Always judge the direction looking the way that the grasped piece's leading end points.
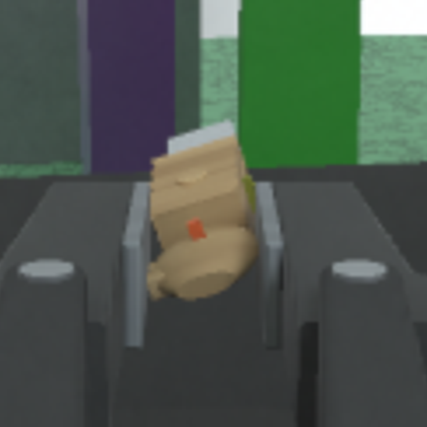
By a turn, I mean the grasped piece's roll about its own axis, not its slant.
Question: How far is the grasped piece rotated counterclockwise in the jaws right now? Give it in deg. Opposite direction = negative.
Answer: 18
